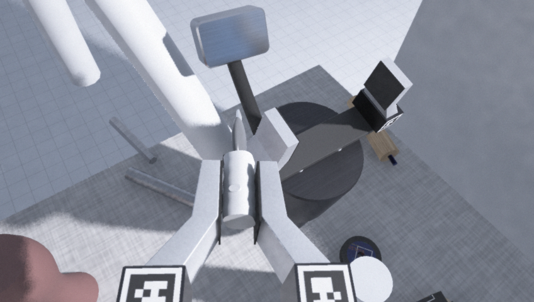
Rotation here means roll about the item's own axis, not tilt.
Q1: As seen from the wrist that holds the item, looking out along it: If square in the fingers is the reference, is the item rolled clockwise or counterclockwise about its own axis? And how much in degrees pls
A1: Counterclockwise, 15 degrees
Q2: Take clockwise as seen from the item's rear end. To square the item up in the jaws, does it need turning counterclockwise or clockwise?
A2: Clockwise
